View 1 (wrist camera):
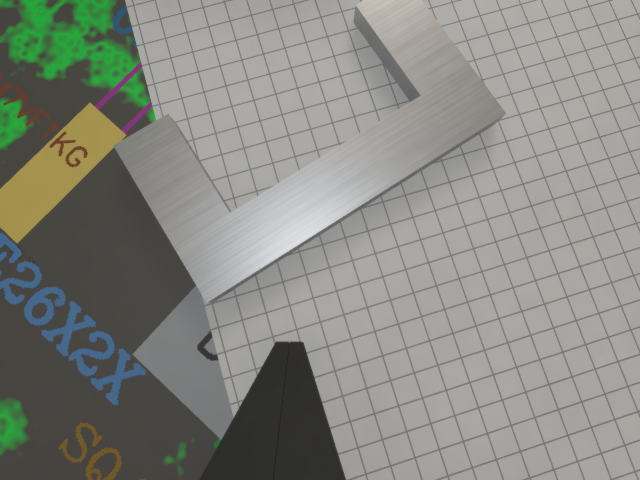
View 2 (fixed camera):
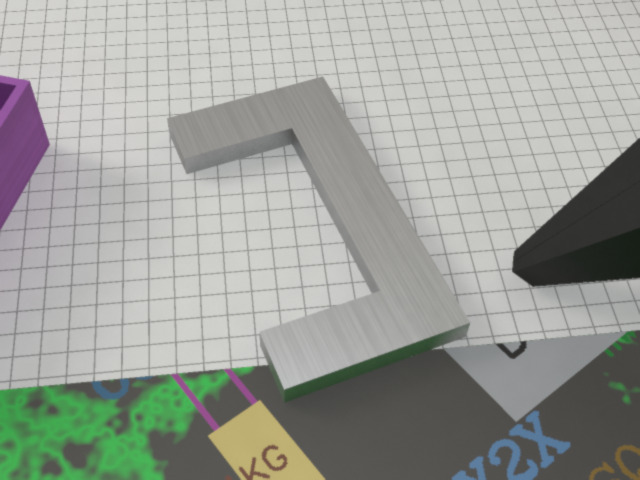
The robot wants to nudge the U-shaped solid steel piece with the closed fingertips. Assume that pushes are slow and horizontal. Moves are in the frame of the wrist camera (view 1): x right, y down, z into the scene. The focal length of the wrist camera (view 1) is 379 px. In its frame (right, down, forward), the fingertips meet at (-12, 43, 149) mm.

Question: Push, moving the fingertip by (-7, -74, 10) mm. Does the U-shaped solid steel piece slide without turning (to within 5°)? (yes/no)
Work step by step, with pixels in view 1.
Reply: The push goes from (290, 350) to (274, 167).
In view 1, it goes mostly up.
The center of mass is at (324, 152).
The push's line passes left of the center of mass.
Pushing up, left of the center of mass, turns it clockwise.
Answer: no
